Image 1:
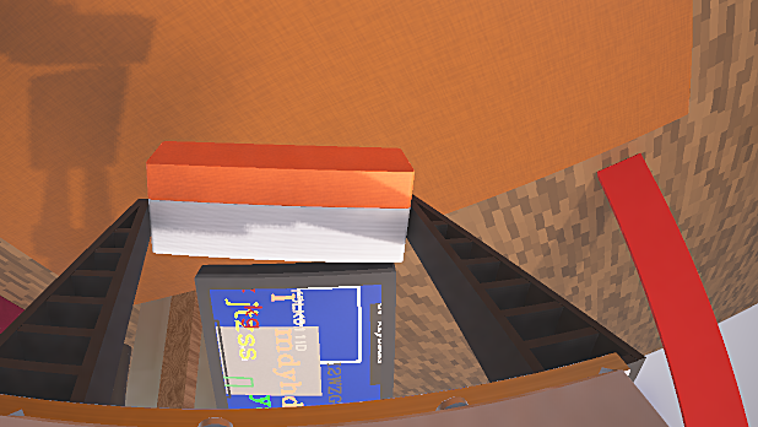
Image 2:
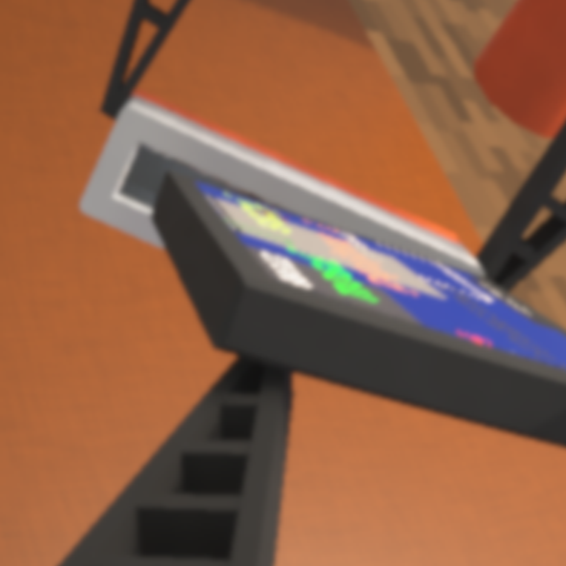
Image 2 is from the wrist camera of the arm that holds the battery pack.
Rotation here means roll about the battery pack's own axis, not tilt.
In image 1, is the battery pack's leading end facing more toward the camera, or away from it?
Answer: toward
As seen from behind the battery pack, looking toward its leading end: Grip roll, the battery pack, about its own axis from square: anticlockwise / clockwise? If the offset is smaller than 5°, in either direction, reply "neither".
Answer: clockwise
